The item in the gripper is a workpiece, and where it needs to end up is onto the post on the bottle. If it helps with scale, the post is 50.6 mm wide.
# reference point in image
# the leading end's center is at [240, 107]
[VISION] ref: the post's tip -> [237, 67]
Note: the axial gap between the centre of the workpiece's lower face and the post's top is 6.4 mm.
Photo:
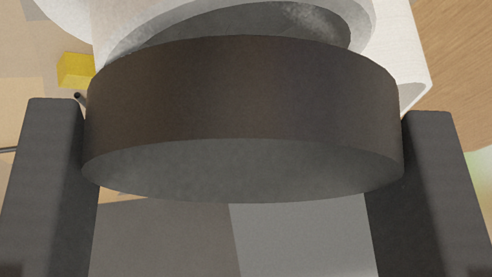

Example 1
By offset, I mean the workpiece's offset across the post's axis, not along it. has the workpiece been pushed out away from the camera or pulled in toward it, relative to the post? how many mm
pushed out away from the camera, 3.9 mm

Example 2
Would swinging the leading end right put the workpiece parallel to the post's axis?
no

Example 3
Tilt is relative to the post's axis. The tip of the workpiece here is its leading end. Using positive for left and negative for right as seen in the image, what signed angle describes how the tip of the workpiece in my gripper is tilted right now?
-10°
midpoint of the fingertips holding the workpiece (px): [239, 144]
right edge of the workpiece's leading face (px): [393, 103]
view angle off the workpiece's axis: 70°
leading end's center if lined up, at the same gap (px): [243, 100]
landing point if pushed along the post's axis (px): [235, 76]
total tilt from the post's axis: 10°
